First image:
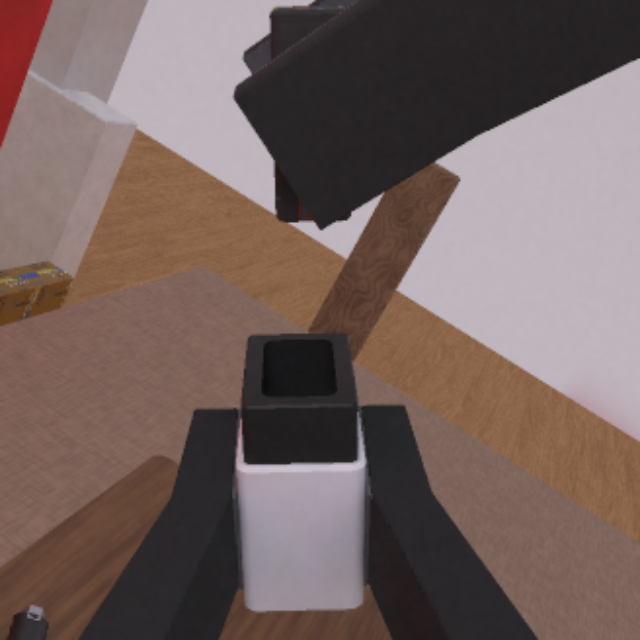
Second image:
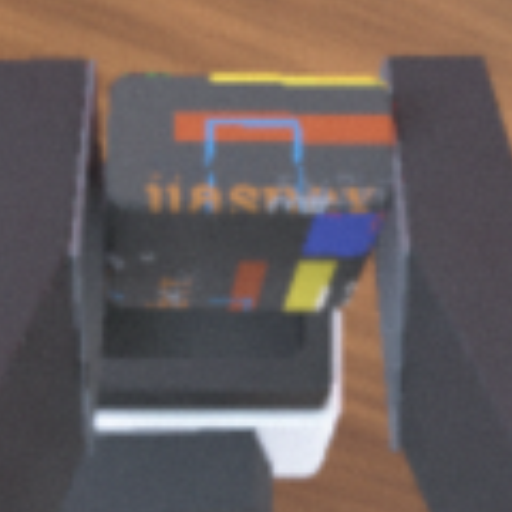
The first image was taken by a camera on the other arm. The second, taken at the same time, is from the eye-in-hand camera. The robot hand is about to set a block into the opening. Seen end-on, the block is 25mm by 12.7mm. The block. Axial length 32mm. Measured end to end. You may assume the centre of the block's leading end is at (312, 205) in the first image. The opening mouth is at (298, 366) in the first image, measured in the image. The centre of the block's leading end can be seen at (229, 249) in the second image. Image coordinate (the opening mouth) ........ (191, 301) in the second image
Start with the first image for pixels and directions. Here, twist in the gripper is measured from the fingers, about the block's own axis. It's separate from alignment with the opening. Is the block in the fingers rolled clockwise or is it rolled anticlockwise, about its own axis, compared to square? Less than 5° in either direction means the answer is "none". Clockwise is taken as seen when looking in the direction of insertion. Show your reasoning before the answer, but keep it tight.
Across its leading end, its midline runs from (279, 206) to (344, 205)
Square in the fingers, that would run from (279, 206) to (344, 205)
So it's rolled about 0°
Answer: none

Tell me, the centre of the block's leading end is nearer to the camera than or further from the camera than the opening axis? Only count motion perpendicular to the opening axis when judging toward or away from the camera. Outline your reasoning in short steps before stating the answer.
The first image: leading end at (312, 205), opening at (298, 366)
The second image: leading end at (229, 249), opening at (191, 301)
Let g be the gap along the axis, d the offset away from the first image's camera, and s the offset to the right in the first image
s ≈ 3.0 mm
In the first image it looks 28.4 mm out along the axis: 0.91 g + 0.41 d = 28.4
In the second image it looks 3.6 mm across the axis (right is positive): 1.0 d + 0.01 s = 3.6
Solving: g = 29.6 mm, d = 3.6 mm
Answer: Further

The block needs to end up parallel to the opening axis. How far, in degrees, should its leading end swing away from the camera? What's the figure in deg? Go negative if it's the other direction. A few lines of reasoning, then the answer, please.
If it were straight, the block would be seen about 75° from end-on
It's seen about 78° from end-on
Its back end leans 78 - 75 = 3° further from the camera, so its leading end points nearer to the camera
Answer: 3

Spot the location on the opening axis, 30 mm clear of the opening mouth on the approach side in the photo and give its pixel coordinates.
(295, 208)

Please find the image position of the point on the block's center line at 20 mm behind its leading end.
(310, 85)

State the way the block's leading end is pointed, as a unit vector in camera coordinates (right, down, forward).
[0.01, 0.89, 0.45]

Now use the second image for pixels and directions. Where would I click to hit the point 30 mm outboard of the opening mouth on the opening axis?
(194, 219)

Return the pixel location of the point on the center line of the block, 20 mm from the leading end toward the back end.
(242, 184)

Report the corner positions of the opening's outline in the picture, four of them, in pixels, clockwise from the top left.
(80, 244), (303, 245), (304, 358), (77, 359)

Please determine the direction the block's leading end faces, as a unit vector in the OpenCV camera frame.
[-0.10, 0.36, 0.93]

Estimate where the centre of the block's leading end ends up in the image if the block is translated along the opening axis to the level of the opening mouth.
(222, 326)

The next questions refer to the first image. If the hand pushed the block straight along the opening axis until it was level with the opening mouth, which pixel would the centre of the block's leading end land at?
(314, 358)
